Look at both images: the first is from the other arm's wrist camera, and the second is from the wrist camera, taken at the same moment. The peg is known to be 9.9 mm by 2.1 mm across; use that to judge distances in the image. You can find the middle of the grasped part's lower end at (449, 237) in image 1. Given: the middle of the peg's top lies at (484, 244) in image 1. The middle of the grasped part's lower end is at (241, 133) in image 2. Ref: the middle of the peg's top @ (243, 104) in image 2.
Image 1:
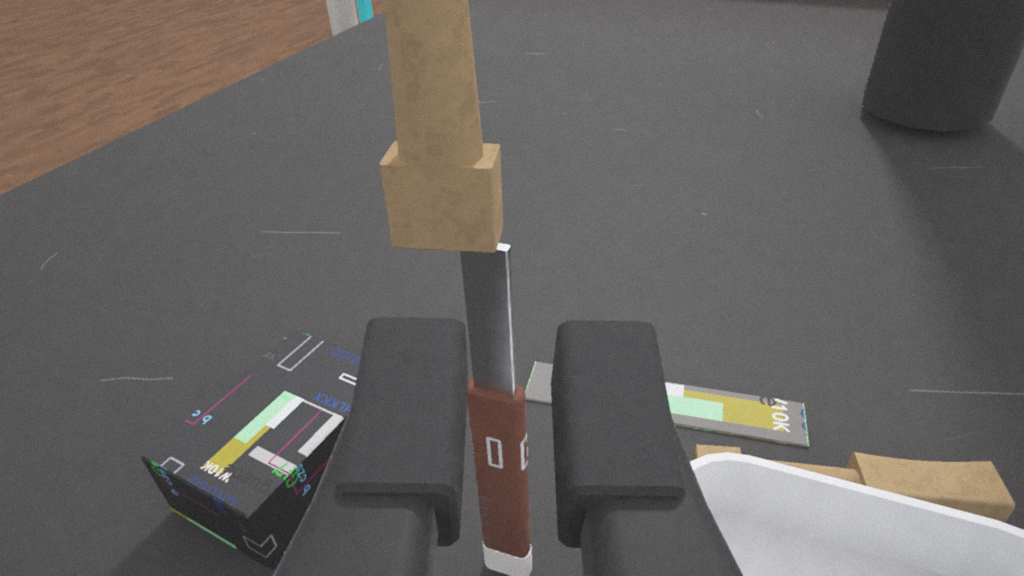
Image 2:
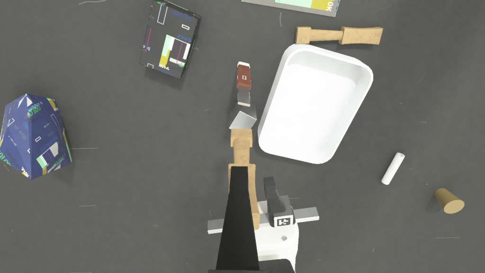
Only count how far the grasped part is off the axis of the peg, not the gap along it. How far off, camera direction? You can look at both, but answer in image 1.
18 mm too close to the camera.
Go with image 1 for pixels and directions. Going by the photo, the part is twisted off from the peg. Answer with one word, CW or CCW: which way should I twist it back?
CW
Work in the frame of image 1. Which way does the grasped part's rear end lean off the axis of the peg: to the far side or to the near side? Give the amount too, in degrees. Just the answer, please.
1° to the far side
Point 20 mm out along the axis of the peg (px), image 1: (477, 146)
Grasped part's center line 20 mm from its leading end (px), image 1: (436, 112)
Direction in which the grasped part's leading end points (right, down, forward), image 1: [0.03, 0.80, 0.59]
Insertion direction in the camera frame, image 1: [0.04, 0.80, 0.61]
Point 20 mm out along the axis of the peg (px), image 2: (244, 115)
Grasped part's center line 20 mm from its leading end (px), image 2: (241, 146)
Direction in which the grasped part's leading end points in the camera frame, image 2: [-0.01, -0.50, 0.87]
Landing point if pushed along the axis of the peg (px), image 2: (241, 125)
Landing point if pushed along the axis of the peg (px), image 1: (456, 305)
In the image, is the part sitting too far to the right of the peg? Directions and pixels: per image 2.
No
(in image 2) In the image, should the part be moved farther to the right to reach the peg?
Yes
